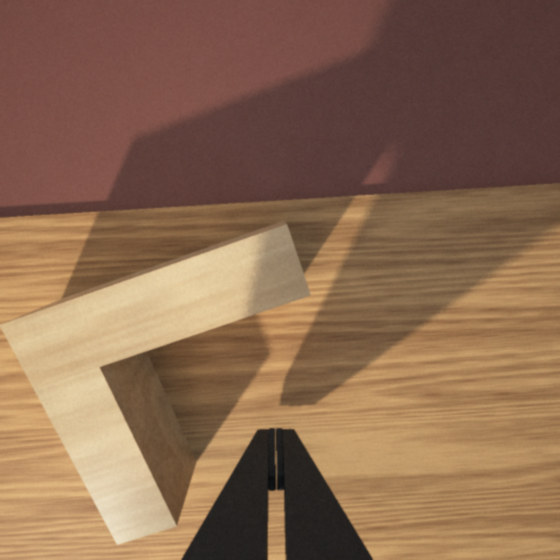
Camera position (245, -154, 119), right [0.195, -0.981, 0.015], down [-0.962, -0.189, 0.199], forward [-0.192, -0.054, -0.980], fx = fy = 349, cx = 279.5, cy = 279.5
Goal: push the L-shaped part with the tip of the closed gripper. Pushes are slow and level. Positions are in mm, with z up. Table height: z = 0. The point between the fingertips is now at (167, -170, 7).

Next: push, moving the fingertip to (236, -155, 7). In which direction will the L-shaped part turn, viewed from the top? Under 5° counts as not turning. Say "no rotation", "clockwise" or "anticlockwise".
anticlockwise

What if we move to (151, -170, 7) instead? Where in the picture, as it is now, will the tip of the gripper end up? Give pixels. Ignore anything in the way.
(267, 473)
